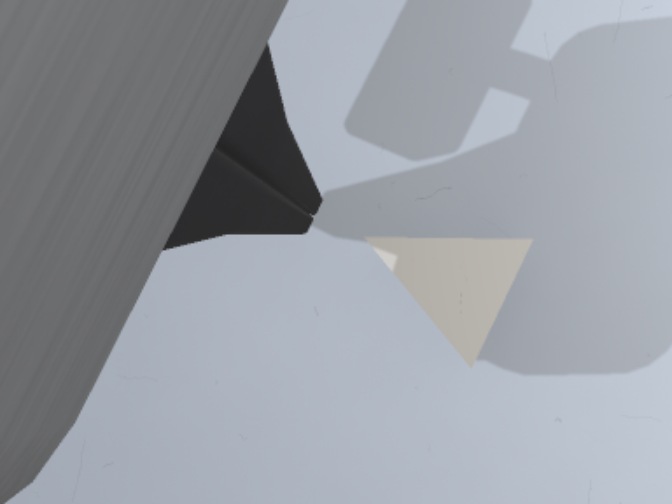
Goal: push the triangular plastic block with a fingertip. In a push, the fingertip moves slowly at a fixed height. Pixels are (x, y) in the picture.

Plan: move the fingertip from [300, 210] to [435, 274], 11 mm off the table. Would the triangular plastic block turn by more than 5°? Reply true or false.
false
